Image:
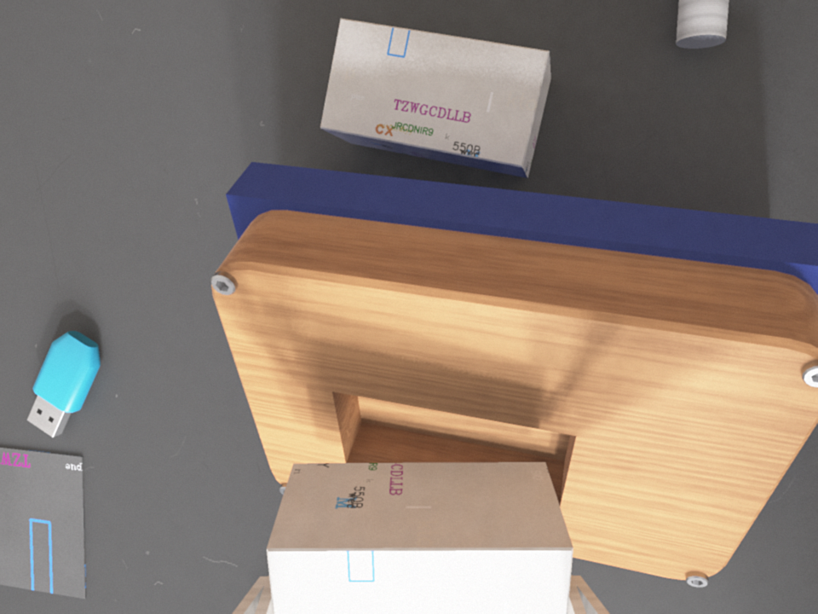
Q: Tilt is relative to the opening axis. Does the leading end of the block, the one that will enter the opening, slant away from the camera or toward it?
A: away
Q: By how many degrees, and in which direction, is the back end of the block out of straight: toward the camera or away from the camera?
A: 26.0°, toward the camera
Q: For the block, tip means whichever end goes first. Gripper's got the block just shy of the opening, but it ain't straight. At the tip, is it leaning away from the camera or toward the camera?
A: Away
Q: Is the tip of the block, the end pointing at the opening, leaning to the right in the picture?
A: No
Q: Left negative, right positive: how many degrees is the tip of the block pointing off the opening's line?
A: -10.0°
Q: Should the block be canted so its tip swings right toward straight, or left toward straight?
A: Right
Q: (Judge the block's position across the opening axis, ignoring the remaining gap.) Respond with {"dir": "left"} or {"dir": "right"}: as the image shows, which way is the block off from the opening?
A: {"dir": "left"}
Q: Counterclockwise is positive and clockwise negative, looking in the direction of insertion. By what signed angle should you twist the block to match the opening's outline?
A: -1.5°
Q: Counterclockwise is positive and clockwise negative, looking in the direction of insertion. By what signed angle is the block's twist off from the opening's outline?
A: +1.5°
